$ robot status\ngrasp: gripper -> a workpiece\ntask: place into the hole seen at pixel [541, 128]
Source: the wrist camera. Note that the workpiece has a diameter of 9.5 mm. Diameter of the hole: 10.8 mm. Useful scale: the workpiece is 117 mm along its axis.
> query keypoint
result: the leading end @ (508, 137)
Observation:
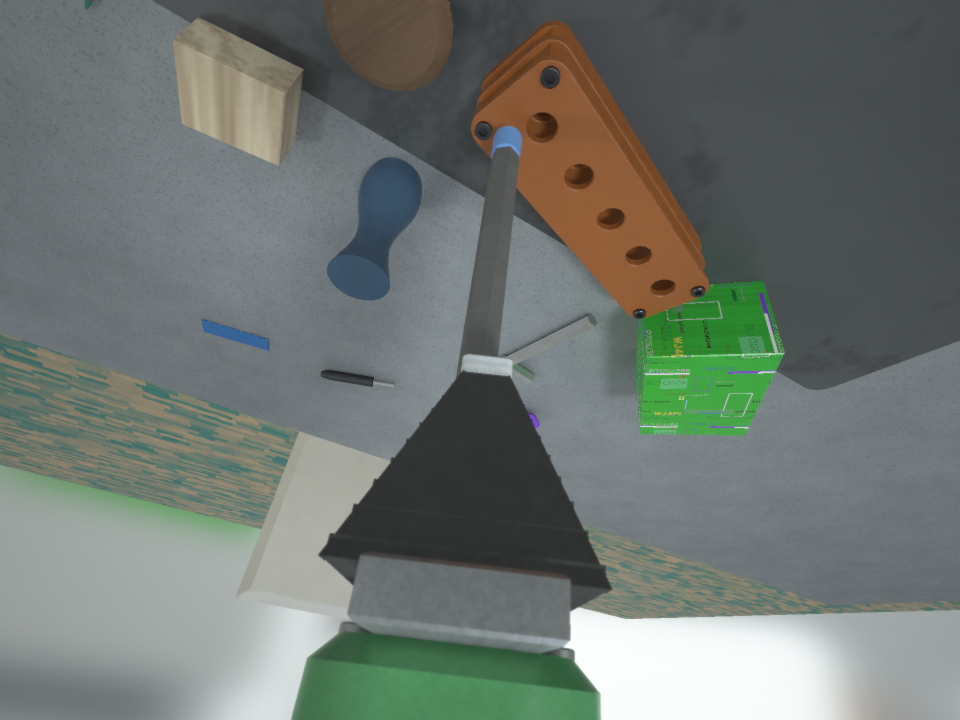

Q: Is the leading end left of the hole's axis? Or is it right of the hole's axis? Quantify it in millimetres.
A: left, 11.0 mm

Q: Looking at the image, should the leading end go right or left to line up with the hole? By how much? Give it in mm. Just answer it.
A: right, 11.0 mm

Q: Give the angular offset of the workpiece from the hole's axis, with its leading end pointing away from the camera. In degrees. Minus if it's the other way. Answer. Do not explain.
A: -2

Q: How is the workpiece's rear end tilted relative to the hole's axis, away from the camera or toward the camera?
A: away

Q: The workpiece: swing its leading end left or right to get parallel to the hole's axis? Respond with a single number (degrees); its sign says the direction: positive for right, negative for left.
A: 1

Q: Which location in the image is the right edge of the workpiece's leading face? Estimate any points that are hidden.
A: (519, 139)

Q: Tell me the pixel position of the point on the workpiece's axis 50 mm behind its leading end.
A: (494, 240)

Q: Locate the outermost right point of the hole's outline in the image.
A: (557, 130)

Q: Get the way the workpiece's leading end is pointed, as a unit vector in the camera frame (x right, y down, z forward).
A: [0.11, -0.84, 0.54]

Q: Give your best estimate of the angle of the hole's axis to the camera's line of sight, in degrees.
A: 29°

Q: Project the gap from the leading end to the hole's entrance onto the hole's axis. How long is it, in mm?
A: 7.8 mm

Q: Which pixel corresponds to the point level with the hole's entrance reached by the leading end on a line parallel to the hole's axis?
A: (510, 125)
